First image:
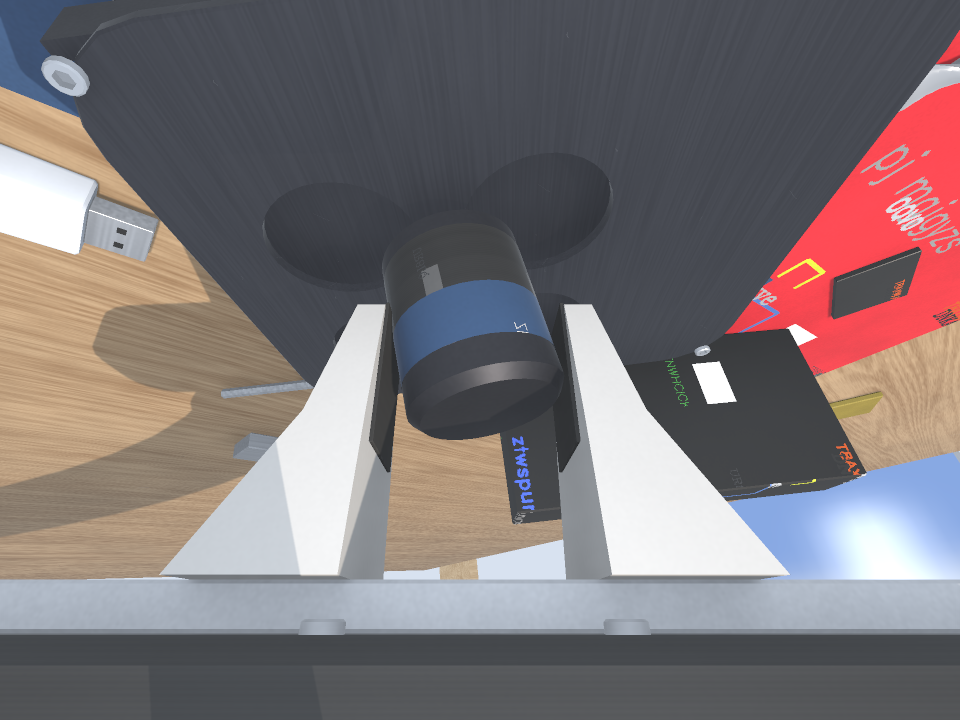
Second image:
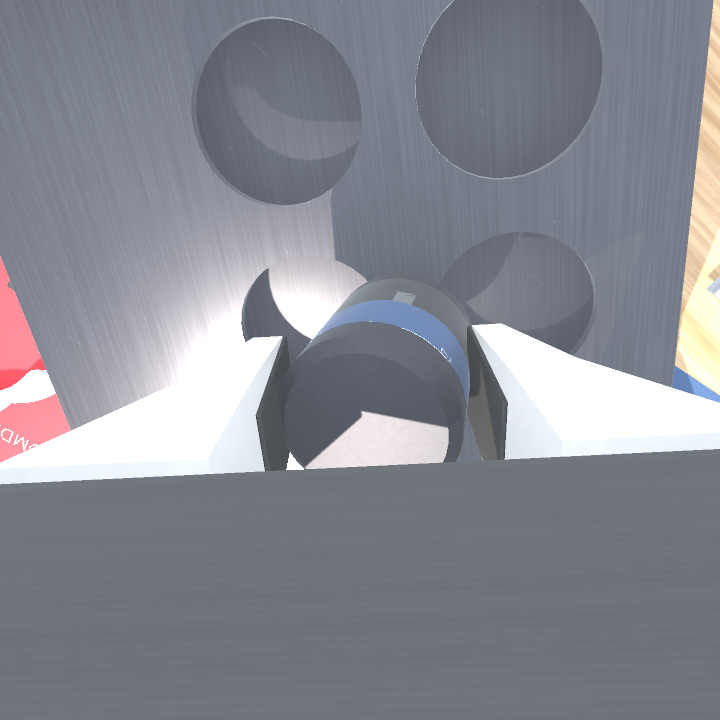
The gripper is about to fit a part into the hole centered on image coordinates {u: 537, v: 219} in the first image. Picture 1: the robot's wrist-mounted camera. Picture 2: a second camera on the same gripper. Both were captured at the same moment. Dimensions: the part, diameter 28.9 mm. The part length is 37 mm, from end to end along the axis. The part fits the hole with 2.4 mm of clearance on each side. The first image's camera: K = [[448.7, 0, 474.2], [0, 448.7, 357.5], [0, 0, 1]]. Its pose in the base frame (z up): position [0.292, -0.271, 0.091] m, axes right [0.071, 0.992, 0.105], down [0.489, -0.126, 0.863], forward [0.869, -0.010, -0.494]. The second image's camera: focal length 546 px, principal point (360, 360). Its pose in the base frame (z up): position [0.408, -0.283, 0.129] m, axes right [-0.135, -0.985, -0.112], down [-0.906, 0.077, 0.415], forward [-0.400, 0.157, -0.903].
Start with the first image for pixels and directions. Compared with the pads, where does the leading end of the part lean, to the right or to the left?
left
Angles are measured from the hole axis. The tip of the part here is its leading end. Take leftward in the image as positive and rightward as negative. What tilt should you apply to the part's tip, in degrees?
-7°
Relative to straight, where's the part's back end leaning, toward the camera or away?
It's leaning away from the camera.
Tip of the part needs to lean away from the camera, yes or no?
Yes
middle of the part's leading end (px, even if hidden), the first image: (448, 255)
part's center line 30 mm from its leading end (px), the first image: (480, 377)
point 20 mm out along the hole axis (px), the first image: (554, 289)
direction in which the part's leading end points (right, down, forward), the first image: [-0.22, -0.85, 0.47]
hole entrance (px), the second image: (313, 328)
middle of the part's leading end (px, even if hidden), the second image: (403, 339)
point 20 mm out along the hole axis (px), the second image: (294, 366)
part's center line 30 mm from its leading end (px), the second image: (373, 408)
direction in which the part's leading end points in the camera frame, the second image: [0.23, -0.40, 0.89]
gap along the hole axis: 8 mm
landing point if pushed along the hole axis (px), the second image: (405, 325)
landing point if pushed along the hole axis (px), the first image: (446, 228)
